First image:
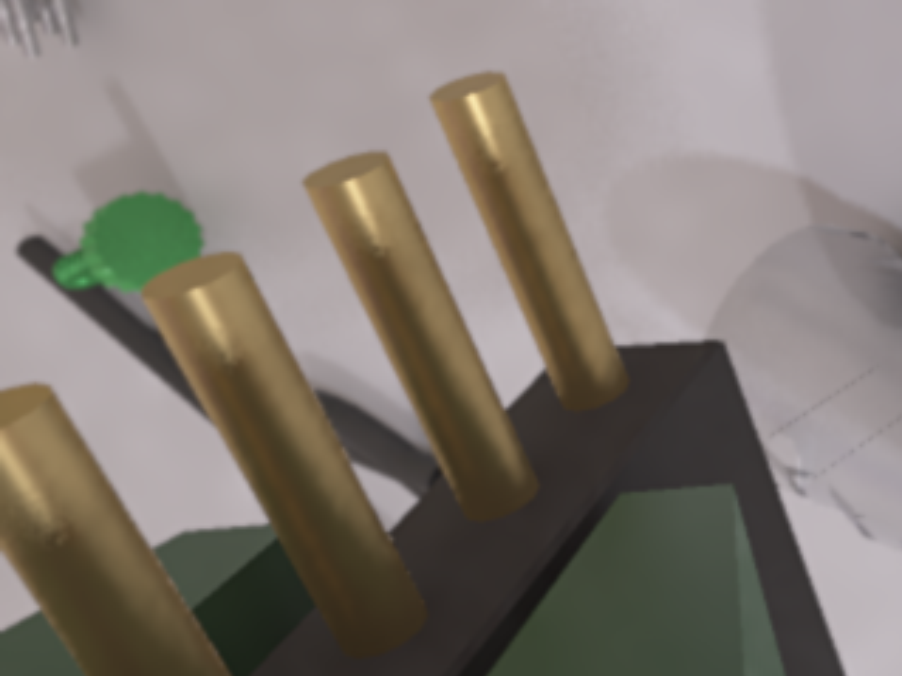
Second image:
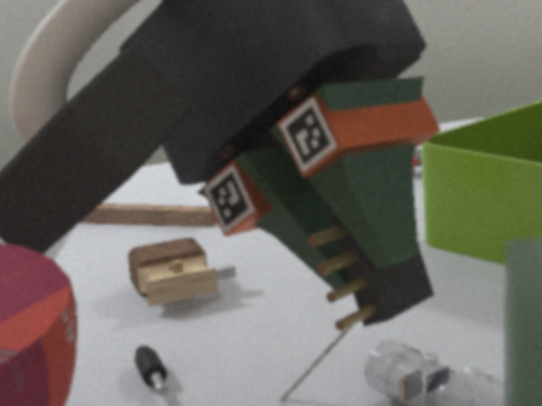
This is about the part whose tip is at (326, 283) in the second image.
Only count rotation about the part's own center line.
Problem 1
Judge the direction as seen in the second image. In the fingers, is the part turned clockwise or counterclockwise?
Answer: Clockwise
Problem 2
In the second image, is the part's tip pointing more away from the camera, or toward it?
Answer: Toward
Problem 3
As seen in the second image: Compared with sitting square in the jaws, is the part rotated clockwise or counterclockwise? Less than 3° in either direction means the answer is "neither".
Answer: Clockwise
